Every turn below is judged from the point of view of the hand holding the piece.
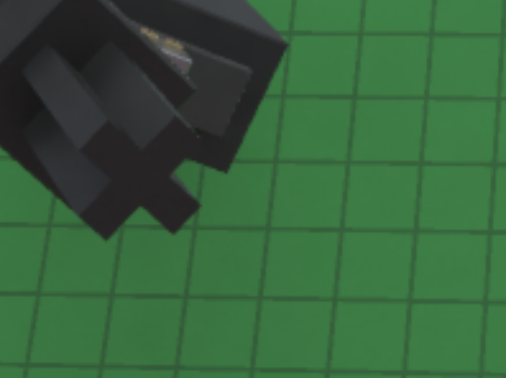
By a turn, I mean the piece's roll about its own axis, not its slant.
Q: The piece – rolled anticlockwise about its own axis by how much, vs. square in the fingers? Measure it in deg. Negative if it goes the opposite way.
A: +20.5
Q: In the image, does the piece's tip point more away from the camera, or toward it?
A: Toward
